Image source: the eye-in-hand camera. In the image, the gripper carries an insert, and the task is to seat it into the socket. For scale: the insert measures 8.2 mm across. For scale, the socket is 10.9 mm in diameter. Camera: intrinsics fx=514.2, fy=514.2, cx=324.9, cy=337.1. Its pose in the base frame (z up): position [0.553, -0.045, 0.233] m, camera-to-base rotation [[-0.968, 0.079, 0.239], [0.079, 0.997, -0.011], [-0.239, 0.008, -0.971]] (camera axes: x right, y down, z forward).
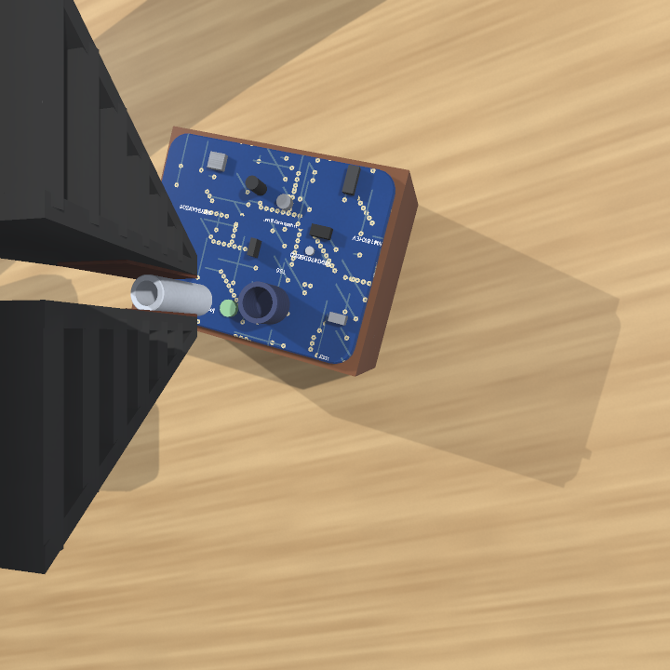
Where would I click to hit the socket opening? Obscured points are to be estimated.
(257, 302)
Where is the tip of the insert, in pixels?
(197, 300)
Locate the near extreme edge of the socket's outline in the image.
(272, 304)
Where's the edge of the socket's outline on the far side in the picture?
(242, 300)
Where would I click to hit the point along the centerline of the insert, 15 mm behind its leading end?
(166, 295)
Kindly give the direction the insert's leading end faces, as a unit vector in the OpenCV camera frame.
[0.25, -0.01, 0.97]
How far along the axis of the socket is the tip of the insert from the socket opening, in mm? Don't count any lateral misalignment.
44 mm
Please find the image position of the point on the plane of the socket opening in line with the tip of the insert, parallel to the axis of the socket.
(259, 308)
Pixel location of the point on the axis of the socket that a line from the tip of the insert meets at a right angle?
(194, 292)
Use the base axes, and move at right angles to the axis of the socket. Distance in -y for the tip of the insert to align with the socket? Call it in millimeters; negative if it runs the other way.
2
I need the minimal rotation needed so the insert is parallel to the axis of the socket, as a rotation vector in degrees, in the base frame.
[0, 0, 0]
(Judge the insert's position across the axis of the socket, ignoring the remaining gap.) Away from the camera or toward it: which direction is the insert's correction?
Away from the camera.
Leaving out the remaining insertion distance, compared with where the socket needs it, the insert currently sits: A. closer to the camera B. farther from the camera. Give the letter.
A
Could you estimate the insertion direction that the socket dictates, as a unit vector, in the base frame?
[0.00, 0.00, -1.00]
